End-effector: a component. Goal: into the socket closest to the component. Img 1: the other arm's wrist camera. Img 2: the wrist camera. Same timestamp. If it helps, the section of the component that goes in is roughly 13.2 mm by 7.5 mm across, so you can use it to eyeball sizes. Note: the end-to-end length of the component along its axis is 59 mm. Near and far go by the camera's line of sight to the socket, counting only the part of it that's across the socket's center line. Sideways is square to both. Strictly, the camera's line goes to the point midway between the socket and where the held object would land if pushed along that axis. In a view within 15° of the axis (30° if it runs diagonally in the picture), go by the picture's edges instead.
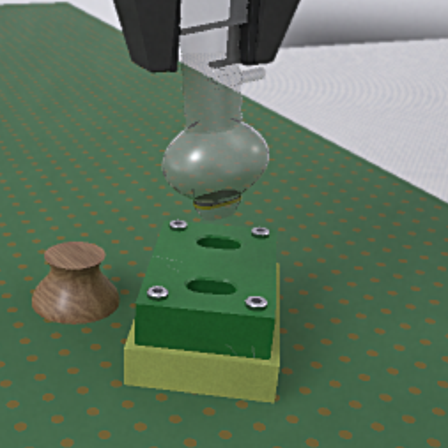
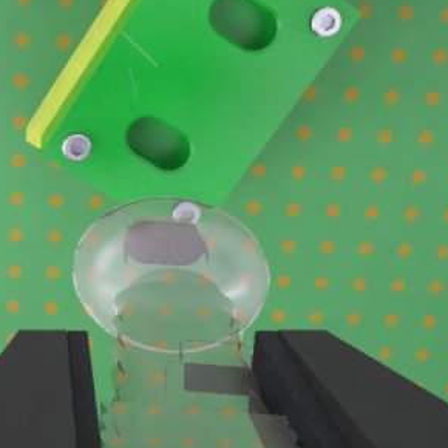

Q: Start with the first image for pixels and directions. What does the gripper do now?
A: Swing the component's tail end 6° right and 3° farther from the camera, pivoting on its leading end. Turn it 32° clockwise, as seen from its tail end. Shift the component 9 mm farther from the camera. Then slide it straight in.

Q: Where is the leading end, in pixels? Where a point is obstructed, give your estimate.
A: (218, 214)

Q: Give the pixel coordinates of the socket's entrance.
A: (211, 285)

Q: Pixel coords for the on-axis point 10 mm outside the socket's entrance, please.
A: (213, 255)

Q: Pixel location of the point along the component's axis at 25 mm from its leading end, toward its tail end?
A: (213, 124)

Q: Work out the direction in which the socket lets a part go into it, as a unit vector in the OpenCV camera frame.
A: [-0.01, 0.88, 0.48]

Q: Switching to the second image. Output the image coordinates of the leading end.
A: (162, 231)

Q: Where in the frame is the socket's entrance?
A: (159, 144)

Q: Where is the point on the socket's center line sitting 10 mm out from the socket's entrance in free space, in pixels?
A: (168, 159)

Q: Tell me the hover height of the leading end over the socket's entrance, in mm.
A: 26

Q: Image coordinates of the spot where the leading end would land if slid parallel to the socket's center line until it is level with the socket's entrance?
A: (138, 179)

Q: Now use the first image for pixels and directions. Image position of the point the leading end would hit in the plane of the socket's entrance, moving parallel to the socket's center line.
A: (211, 300)
